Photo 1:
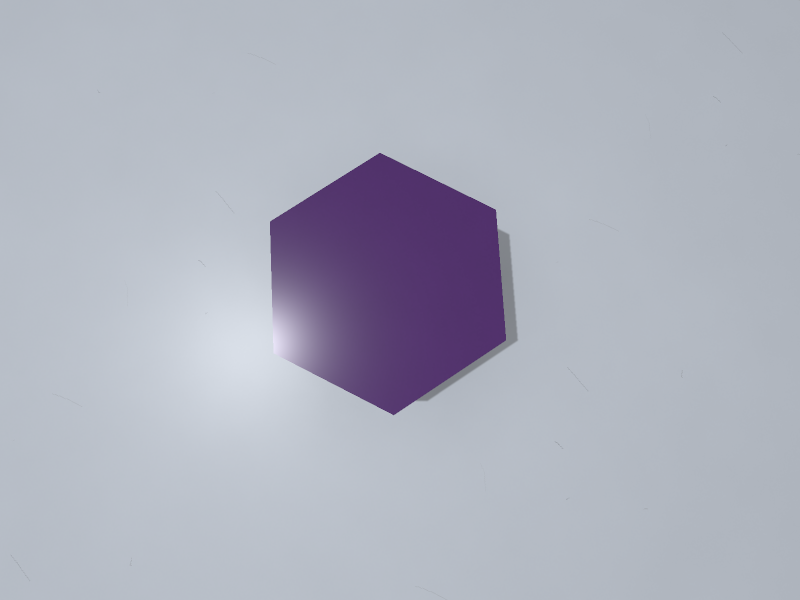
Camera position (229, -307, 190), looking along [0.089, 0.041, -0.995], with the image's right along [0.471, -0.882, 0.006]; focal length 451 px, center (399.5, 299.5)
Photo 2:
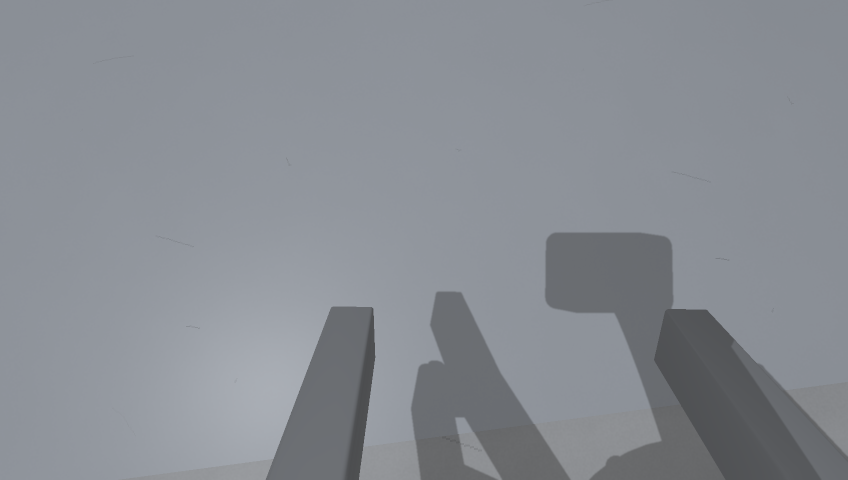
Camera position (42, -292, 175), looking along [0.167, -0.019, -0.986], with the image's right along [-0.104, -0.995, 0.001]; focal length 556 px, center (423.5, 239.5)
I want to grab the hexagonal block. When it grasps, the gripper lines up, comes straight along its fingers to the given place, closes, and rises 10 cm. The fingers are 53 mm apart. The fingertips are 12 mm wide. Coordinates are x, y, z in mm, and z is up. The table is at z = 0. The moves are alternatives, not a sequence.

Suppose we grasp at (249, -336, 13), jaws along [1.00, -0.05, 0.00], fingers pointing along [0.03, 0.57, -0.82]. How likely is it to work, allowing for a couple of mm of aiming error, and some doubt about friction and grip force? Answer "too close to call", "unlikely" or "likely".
unlikely

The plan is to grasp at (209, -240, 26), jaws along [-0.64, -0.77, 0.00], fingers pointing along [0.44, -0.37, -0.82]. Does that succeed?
No
